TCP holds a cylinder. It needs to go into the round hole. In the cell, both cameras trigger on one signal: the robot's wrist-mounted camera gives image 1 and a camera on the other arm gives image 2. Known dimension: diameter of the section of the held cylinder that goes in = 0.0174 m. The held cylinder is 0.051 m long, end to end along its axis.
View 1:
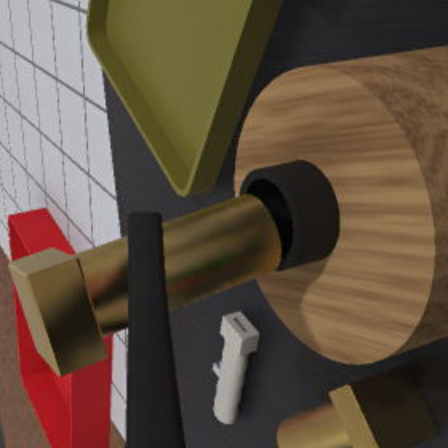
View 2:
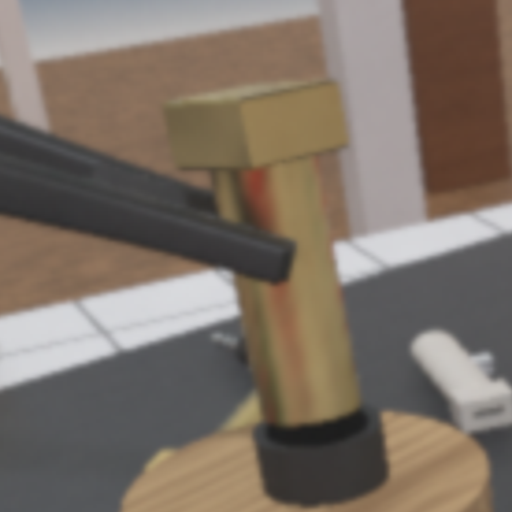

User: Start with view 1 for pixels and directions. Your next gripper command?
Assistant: Tilt the cylinder's tail end 5.9° up in the image and 4.6° closer to the camera, pivoting on its leading end. Shift the cylinder 2 mm up in the image and 2 mm closer to the camera. Then guide it straight in.
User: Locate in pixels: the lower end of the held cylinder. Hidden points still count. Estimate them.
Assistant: [257, 233]
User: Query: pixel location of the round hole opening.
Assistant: [266, 220]
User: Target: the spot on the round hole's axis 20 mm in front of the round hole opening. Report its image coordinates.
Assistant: [183, 240]
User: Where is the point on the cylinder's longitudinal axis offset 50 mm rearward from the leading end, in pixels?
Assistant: [36, 315]
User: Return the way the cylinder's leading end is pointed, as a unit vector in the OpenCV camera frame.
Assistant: [0.90, -0.33, 0.28]
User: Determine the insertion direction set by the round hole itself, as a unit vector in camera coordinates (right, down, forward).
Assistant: [0.91, -0.22, 0.35]
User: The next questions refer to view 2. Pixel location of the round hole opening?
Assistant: [317, 425]
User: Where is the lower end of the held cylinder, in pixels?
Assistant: [311, 409]
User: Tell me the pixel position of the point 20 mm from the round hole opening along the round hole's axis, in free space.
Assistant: [298, 311]
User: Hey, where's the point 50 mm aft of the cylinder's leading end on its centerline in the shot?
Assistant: [251, 97]
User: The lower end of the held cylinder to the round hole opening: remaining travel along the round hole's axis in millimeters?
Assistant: 2 mm
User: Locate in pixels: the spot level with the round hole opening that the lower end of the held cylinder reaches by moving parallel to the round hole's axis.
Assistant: [313, 420]
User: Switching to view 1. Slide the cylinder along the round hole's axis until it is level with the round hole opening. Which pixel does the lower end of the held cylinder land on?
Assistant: [265, 231]
